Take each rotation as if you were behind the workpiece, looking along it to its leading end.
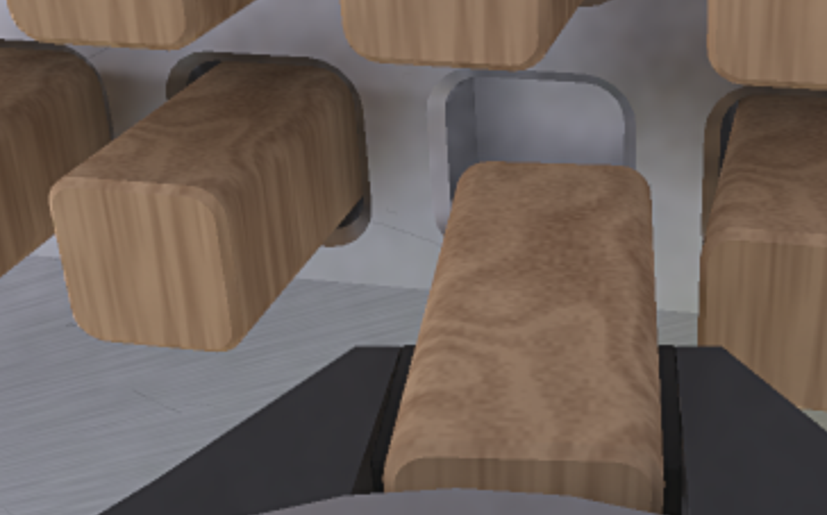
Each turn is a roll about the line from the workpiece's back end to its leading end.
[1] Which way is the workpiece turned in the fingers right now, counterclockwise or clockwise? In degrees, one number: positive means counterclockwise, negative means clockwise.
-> -2.0
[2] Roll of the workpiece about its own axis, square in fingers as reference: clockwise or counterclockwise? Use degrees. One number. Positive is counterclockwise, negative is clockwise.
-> -2.0
